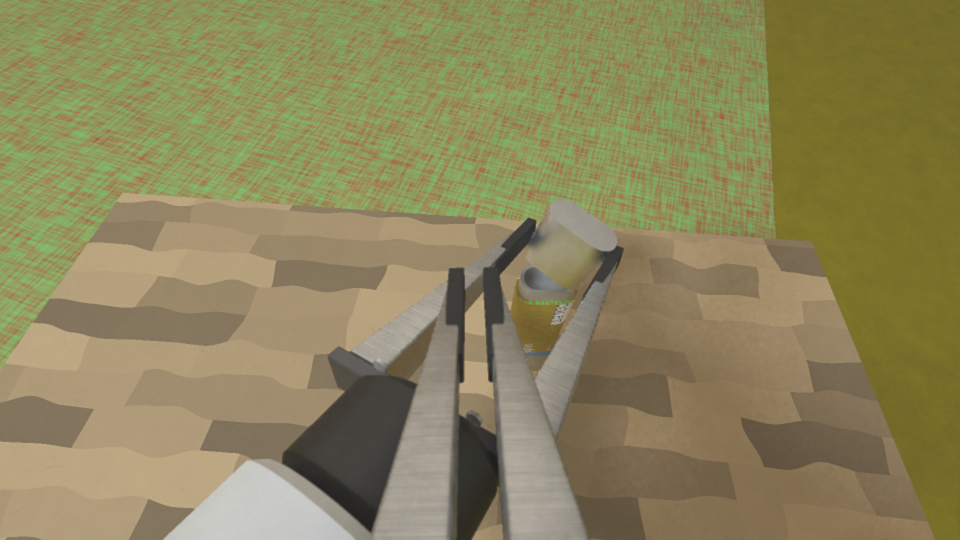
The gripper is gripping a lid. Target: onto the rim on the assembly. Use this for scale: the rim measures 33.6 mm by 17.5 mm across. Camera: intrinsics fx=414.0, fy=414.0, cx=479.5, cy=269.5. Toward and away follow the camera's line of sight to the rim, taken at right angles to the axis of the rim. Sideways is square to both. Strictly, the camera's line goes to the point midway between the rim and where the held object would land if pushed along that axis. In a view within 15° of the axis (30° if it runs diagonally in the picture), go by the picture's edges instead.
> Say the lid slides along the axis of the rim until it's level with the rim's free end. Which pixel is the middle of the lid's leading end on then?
[549, 278]

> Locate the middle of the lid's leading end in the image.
[554, 264]

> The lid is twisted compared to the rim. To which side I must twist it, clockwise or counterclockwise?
Counterclockwise

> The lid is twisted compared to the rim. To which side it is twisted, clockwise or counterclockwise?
Clockwise

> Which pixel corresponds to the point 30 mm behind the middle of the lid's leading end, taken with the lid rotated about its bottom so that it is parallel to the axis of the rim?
[564, 232]

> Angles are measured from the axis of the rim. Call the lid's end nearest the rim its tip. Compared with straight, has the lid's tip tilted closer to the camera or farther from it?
Closer to the camera.

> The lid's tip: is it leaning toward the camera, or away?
toward

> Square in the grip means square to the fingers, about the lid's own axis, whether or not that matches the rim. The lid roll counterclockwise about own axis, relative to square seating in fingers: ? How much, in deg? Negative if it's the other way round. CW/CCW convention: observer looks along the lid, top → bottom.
0

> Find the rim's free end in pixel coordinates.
[549, 278]

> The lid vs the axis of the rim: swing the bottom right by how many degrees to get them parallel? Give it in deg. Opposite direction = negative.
+13

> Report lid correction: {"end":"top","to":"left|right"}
{"end":"top","to":"left"}

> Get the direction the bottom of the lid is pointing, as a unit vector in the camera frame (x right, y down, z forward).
[-0.31, 0.60, 0.74]

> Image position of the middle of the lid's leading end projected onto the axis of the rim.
[553, 264]

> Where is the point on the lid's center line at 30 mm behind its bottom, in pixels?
[580, 228]

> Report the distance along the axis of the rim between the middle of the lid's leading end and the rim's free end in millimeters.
15.1 mm
